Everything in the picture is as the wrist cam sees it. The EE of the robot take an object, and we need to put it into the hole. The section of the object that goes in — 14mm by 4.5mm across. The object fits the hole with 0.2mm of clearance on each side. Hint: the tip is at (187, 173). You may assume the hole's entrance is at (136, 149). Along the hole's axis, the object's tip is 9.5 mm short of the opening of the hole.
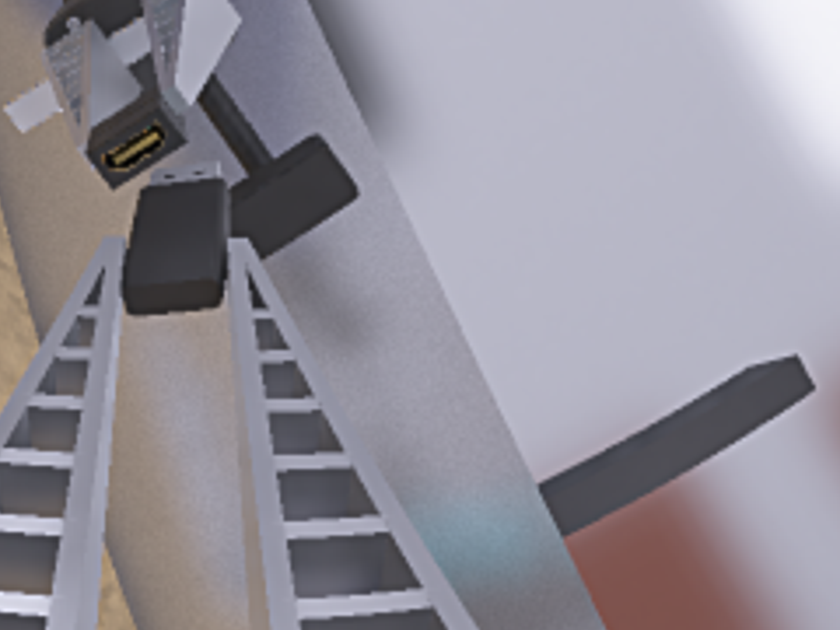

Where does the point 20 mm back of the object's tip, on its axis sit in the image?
(180, 224)
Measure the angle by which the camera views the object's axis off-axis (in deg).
30
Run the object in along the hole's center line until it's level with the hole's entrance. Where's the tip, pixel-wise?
(186, 160)
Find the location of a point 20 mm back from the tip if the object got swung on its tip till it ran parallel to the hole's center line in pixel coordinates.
(191, 205)
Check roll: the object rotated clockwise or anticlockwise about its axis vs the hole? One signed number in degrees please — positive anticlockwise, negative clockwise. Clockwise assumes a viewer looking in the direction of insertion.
-24
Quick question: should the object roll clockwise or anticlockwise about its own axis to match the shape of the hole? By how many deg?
24° anticlockwise
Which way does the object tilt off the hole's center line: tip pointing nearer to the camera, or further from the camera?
Nearer
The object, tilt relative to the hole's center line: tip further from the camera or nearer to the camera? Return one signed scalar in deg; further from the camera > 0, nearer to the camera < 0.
-12
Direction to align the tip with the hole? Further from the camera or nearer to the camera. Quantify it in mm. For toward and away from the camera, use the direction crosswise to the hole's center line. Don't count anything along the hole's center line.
2.9 mm nearer
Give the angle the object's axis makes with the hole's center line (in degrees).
13
